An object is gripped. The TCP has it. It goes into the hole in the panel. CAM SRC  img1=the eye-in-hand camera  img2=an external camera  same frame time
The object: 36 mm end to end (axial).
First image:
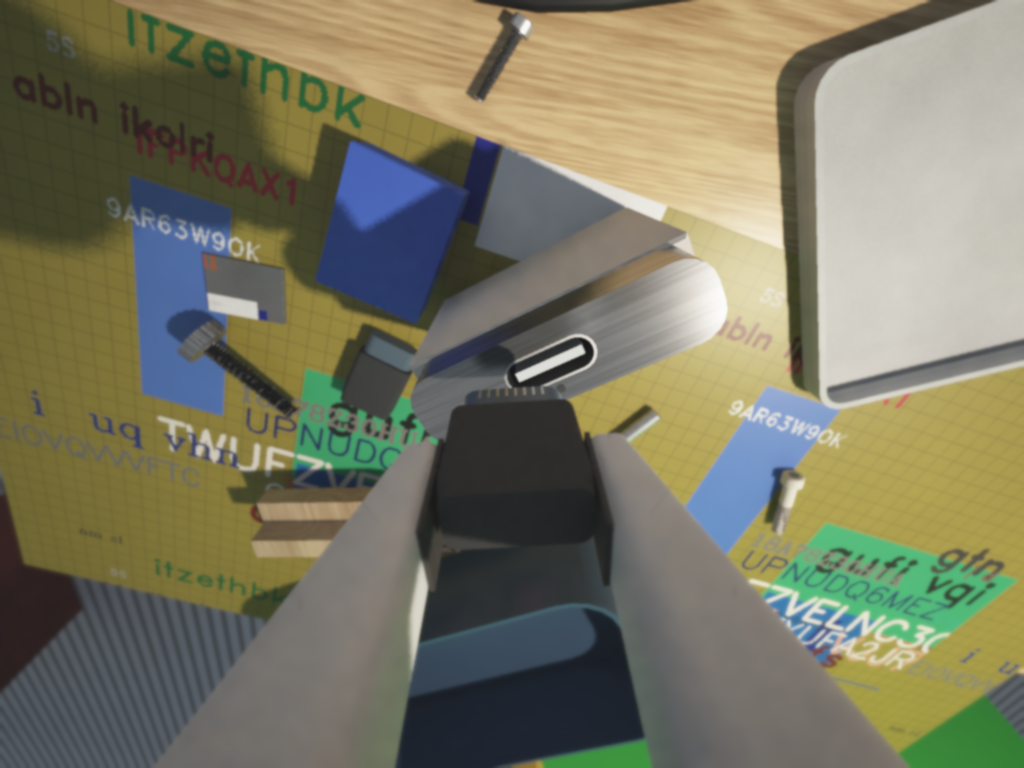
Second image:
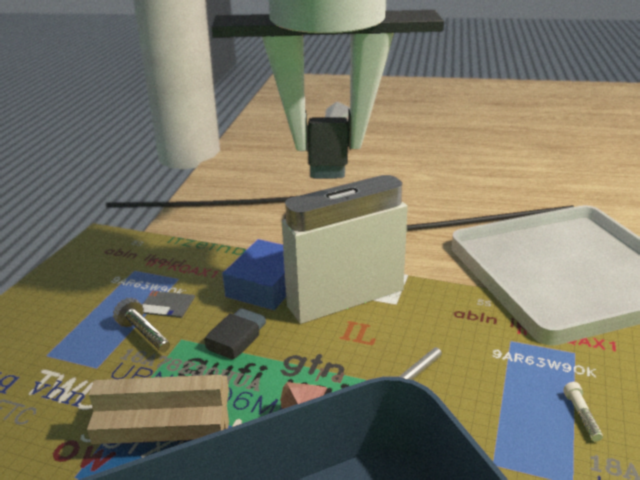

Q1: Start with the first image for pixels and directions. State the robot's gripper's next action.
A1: Swing the object's tail end 2.2° left, pivoting on its leading end. Twist it 23.2° counterclockwise, as seen from its tail end. Move the object 9.1 mm right and 2.7 mm towards the camera. Then push it straight in.

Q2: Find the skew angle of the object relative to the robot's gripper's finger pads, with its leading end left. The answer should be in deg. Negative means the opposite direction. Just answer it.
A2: +1.4

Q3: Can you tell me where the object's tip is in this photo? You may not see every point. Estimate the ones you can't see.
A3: (512, 403)

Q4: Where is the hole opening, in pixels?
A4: (549, 365)

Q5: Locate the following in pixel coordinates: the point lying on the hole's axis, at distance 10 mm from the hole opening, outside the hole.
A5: (552, 383)

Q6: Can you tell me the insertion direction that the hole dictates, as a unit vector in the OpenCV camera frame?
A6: [0.04, -0.45, 0.89]

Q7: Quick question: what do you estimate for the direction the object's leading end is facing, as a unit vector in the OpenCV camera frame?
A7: [0.00, -0.43, 0.90]

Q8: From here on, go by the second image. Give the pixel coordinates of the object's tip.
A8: (327, 176)

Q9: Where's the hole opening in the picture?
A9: (342, 193)

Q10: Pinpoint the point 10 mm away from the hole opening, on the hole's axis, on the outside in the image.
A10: (341, 178)

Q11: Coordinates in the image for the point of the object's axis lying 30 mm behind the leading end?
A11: (328, 129)

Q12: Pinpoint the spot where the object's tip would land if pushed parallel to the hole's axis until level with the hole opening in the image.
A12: (327, 195)

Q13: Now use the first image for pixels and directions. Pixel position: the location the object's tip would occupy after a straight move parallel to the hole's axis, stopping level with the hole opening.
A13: (513, 377)

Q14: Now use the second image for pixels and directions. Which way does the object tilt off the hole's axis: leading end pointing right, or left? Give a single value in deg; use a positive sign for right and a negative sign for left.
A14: -2.1

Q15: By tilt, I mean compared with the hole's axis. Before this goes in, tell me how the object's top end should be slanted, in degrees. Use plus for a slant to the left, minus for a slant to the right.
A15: +2.1°
